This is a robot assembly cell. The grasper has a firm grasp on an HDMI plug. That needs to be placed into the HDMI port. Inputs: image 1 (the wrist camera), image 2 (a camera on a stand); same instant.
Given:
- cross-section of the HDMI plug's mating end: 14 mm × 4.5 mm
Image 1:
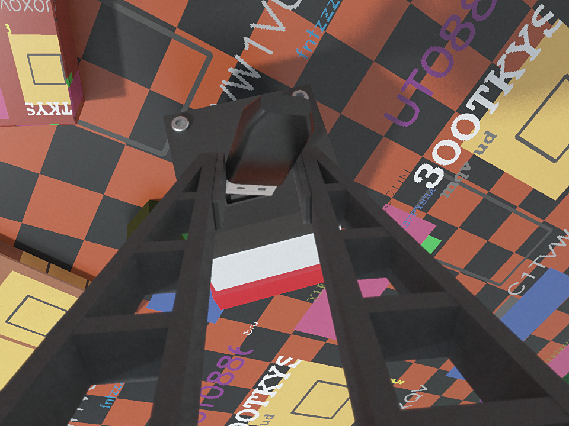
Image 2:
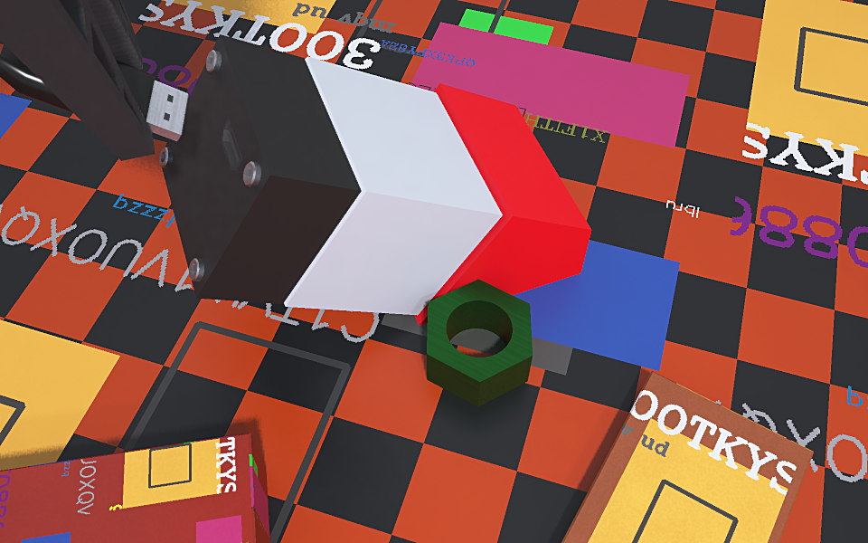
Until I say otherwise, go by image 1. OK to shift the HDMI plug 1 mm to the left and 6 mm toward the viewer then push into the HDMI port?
Not yet. That move goes the wrong way. Swing the HDMI plug's tail end 15° to the left, pivoting on its leading end. Roll it 11° anticlockwise, as seen from its tail end. Move the HDMI plug 1 mm to the left and 6 mm away from the viewer. Then slide it straight in.
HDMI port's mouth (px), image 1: [246, 192]
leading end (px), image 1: [248, 188]
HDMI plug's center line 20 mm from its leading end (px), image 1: [263, 154]
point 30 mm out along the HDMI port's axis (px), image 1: [240, 147]
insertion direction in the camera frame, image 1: [-0.02, 0.36, 0.93]
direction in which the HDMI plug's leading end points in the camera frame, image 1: [-0.27, 0.40, 0.88]
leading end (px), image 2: [182, 119]
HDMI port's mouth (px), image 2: [230, 146]
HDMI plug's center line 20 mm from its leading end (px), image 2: [99, 87]
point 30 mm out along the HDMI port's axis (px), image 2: [115, 124]
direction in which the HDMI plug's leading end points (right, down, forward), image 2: [0.82, 0.29, 0.49]
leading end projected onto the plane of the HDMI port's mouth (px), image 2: [239, 131]
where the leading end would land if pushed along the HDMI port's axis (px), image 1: [250, 207]
